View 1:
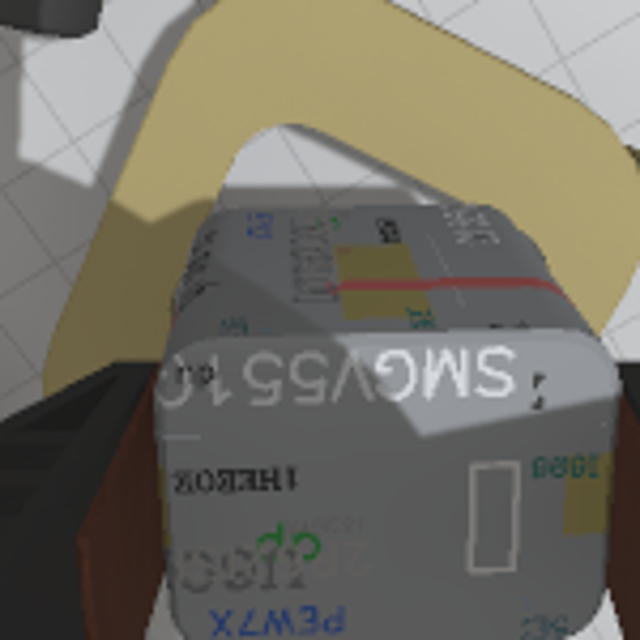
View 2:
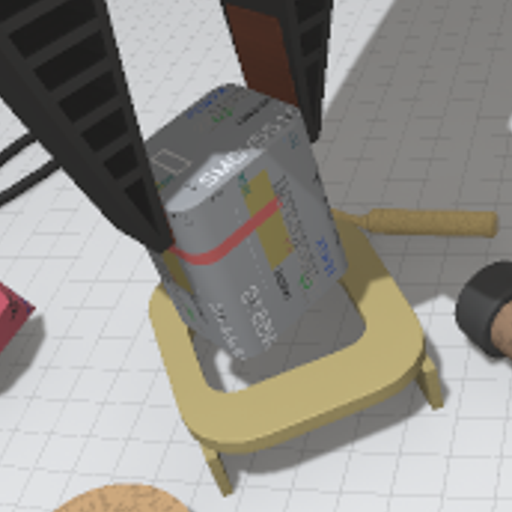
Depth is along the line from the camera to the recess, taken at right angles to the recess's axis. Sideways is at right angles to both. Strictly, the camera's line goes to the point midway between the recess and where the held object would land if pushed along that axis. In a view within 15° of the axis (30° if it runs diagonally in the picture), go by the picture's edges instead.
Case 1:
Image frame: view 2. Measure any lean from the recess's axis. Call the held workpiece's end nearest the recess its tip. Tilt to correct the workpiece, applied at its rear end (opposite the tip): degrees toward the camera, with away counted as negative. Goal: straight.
-3°

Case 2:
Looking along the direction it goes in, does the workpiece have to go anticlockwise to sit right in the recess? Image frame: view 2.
No

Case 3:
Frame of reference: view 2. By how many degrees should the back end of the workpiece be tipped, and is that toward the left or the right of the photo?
3°, toward the right.

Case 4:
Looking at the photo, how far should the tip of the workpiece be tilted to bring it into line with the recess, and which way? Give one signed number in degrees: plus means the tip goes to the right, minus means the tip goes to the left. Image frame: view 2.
-3°
